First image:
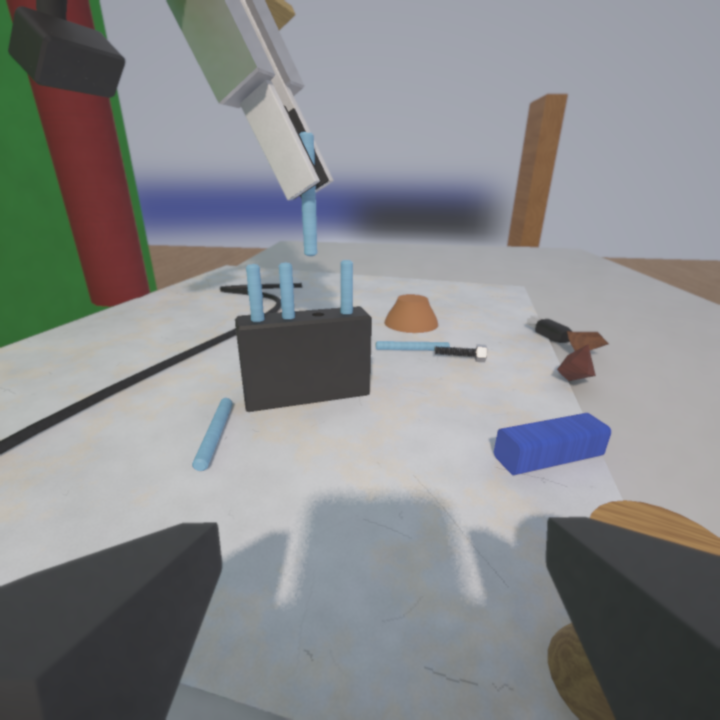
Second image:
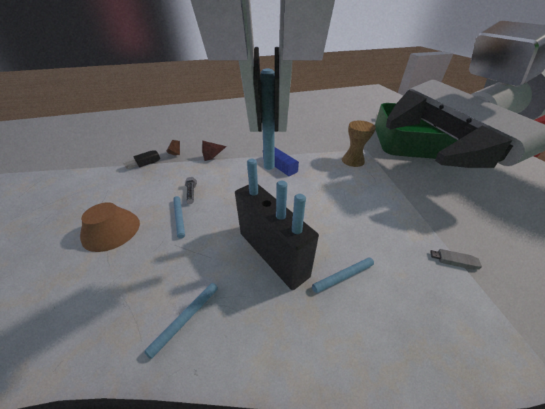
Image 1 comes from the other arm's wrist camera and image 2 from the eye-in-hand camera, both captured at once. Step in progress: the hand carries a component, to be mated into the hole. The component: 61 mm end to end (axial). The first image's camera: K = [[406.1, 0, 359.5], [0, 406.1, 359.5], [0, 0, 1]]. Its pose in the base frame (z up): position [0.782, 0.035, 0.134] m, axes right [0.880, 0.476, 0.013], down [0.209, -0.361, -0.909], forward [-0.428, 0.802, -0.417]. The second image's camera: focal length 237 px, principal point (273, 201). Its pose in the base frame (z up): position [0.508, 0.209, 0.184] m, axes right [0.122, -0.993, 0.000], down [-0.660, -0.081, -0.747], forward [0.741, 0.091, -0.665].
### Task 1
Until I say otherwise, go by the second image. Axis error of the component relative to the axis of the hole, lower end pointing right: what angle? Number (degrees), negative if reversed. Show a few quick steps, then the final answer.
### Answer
Lower end at (269, 167)
50 mm back along its center line: (267, 92)
If it were straight, that would be at (267, 92)
The difference has a component of 0.0 px right
At about 1.79 px/mm, that's 0.0 / 1.79 = 0.0 mm
Its upper end leans asin(0.0 / 50) = 0° that way
So: 0

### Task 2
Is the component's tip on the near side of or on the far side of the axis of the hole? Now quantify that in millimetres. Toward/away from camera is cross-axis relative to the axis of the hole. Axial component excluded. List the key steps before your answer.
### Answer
The second image: lower end at (269, 167), hole at (266, 203)
The first image: lower end at (310, 255), hole at (318, 314)
Let g be the gap along the axis, d the offset away from the second image's camera, and s the offset to the right in the second image
s ≈ 2.4 mm
In the second image it looks 24.9 mm out along the axis: 0.74 g + 0.67 d - 0.01 s = 24.9
In the first image it looks 33.6 mm out along the axis: 0.95 g - 0.13 d - 0.28 s = 33.6
Solving: g = 35.8 mm, d = -2.3 mm
So: 2.3 mm to the near side

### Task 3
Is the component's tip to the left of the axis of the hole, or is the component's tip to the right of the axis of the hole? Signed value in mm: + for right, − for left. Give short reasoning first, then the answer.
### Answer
Lower end at (269, 167), hole at (266, 203)
Gap along the axis ≈ 35.8 mm
Pushed straight in, it lands at (269, 205)
Its miss has a component of 3.0 px right
Scale that way ≈ 1.24 px/mm
Offset = 3.0 / 1.24 = 2.4 mm
So: 2.4

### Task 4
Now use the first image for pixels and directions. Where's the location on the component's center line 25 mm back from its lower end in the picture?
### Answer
(309, 208)

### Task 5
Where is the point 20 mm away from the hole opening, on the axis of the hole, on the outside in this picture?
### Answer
(317, 282)

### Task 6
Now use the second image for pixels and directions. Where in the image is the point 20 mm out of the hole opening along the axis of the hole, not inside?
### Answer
(266, 183)

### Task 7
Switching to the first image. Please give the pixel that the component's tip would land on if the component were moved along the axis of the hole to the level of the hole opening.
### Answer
(313, 315)

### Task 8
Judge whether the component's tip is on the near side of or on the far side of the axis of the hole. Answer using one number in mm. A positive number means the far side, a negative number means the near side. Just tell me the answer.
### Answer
-1.1

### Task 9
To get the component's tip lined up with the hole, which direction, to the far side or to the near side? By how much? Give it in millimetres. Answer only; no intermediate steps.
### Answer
1.1 mm to the far side
